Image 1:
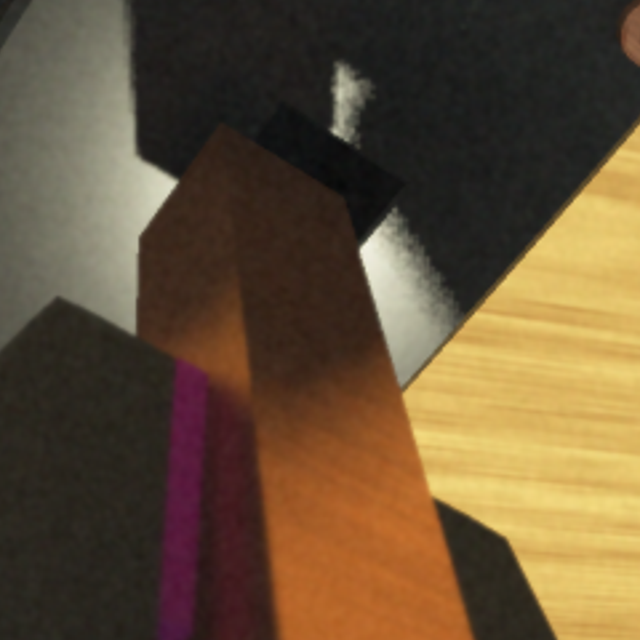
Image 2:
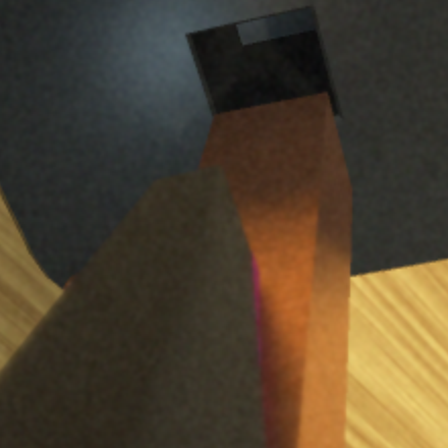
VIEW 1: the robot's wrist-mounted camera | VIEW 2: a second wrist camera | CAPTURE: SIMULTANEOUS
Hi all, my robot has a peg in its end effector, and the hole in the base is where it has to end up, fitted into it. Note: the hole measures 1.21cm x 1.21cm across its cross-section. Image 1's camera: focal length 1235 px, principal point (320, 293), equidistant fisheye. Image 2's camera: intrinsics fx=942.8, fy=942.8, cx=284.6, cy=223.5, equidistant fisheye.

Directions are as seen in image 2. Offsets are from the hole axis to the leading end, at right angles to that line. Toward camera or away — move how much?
4.6 mm toward the camera.

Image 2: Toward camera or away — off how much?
4.6 mm away from the camera.
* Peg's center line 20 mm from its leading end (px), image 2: (265, 278)
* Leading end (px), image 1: (240, 217)

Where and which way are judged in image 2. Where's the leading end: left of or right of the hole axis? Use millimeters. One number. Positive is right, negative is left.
2.6

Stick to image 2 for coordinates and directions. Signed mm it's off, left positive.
-2.6 mm
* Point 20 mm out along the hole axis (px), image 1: (316, 339)

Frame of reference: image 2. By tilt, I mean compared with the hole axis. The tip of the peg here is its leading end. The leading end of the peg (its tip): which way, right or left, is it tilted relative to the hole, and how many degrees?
Right, 2.1°
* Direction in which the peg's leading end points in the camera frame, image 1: [-0.11, -0.51, 0.85]
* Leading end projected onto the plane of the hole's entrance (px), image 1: (239, 178)
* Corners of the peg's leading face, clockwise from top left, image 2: (214, 114), (327, 92), (352, 191), (245, 210)
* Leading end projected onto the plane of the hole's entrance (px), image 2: (287, 120)
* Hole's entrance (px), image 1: (300, 204)
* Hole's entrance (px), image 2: (265, 77)
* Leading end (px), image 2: (284, 153)
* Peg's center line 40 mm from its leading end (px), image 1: (291, 604)
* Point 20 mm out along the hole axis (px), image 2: (251, 186)
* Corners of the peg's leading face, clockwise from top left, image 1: (221, 122), (344, 197), (259, 305), (138, 237)

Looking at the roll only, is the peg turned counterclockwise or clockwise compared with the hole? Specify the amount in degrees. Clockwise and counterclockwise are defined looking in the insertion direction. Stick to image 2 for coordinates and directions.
0.0°

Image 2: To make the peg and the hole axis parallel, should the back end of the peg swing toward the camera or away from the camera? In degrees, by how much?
Away, 1.4°
